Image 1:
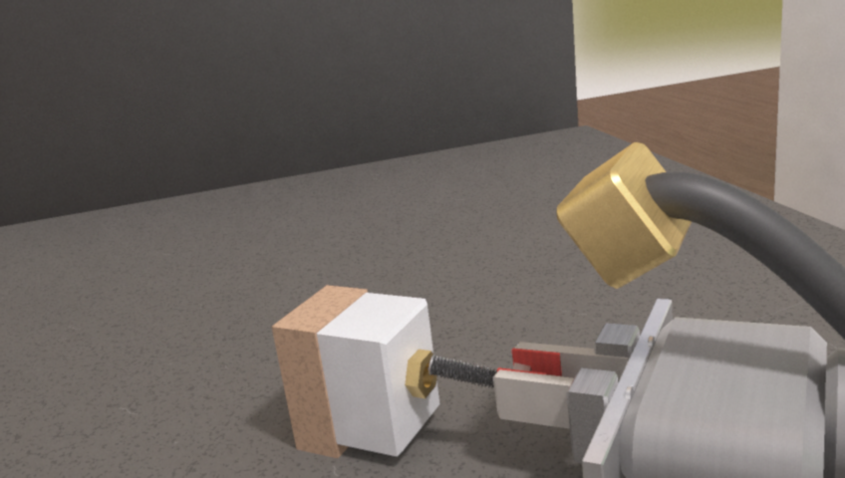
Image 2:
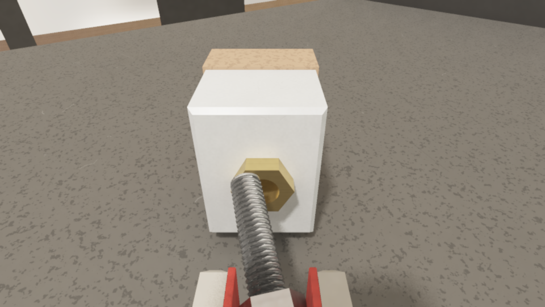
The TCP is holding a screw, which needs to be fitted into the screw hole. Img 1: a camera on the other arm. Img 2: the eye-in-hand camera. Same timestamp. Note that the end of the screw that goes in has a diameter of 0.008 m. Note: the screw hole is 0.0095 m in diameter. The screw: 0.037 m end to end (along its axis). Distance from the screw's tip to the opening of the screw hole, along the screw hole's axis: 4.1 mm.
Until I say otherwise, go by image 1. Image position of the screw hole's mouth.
(428, 374)
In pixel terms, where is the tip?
(431, 364)
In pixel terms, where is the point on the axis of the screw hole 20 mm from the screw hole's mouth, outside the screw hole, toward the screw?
(477, 382)
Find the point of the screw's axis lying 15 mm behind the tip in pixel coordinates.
(470, 373)
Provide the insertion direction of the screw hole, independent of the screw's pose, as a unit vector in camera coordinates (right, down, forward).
[-0.89, -0.06, 0.45]
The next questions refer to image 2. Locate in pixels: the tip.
(245, 181)
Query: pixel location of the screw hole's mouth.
(262, 192)
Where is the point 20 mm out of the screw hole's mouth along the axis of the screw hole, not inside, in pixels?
(260, 251)
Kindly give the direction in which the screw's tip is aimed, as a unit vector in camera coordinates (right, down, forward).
[-0.22, -0.74, 0.64]
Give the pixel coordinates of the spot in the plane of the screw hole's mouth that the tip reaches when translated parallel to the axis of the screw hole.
(246, 171)
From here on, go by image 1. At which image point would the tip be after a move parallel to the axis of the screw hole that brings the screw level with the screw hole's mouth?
(421, 363)
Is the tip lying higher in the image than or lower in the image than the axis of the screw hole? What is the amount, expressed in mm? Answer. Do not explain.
3.8 mm higher
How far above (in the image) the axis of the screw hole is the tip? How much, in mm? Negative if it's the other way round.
+3.8
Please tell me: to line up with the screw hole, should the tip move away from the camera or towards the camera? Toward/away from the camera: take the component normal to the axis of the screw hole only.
away
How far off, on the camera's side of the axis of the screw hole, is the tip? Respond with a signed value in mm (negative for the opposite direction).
+7.7
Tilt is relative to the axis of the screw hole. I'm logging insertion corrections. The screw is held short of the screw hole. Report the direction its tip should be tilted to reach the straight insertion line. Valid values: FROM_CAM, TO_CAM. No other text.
FROM_CAM
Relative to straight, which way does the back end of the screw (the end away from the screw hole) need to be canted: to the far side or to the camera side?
Camera side
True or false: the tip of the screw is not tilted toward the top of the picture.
False
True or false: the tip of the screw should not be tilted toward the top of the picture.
True
